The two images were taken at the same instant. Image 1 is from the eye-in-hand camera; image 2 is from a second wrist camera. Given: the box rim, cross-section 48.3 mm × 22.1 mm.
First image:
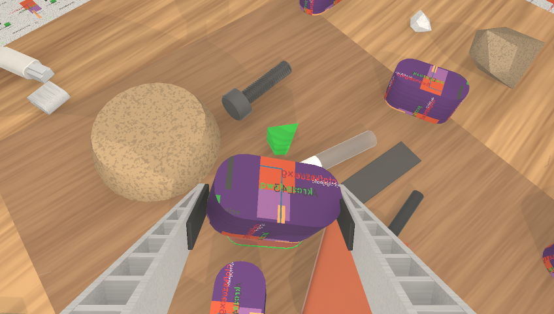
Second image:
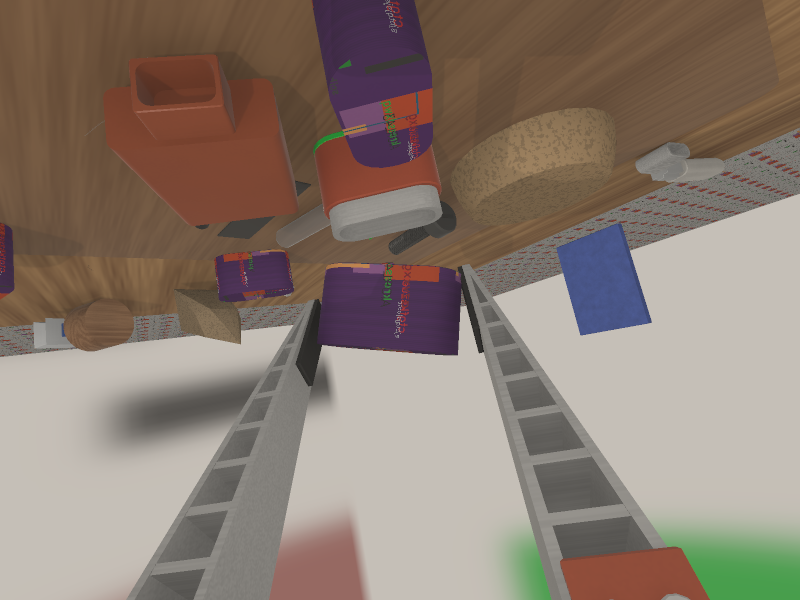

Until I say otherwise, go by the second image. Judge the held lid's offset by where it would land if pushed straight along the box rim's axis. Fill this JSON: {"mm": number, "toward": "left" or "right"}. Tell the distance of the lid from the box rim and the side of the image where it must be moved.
{"mm": 1.6, "toward": "right"}
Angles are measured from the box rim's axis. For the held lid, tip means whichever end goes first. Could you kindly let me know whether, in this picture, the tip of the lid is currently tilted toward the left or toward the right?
The tip is tilted toward the right.
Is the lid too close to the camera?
Yes.
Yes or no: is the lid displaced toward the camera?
Yes
